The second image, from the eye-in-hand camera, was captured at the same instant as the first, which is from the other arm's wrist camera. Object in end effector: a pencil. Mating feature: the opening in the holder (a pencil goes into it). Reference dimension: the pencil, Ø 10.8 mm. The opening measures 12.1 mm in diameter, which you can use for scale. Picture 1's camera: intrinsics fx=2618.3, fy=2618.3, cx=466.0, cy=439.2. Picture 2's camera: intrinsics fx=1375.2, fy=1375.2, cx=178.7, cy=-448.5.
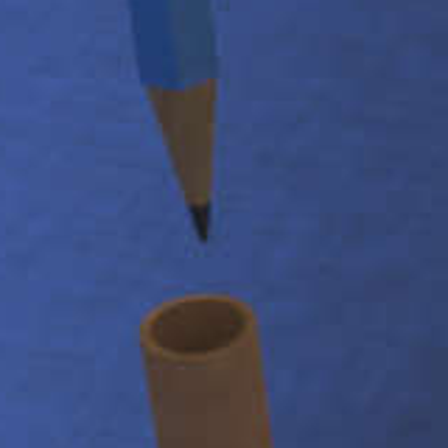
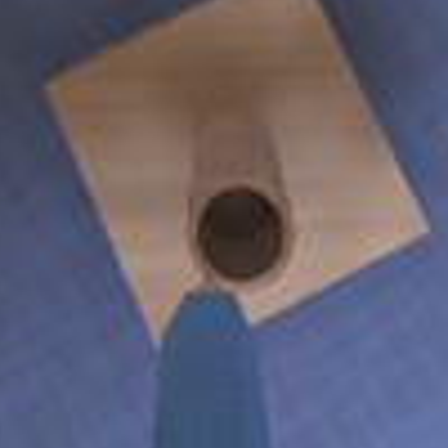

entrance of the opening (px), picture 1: (197, 326)
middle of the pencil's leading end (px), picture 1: (204, 240)
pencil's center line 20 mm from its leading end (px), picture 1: (183, 99)
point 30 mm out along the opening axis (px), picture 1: (167, 116)
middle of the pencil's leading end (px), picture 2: (207, 278)
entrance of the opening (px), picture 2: (240, 234)
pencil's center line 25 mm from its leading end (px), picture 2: (209, 339)
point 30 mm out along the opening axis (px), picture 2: (246, 297)
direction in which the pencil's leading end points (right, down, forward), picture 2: [0.01, 0.24, 0.97]
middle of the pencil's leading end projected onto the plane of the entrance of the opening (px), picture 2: (207, 259)
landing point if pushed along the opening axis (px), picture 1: (212, 301)
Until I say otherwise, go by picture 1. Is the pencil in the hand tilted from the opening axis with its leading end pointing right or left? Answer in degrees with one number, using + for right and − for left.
0
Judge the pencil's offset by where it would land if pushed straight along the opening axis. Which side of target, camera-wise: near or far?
Far.
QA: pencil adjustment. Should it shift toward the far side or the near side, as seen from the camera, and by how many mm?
Near side, 5 mm
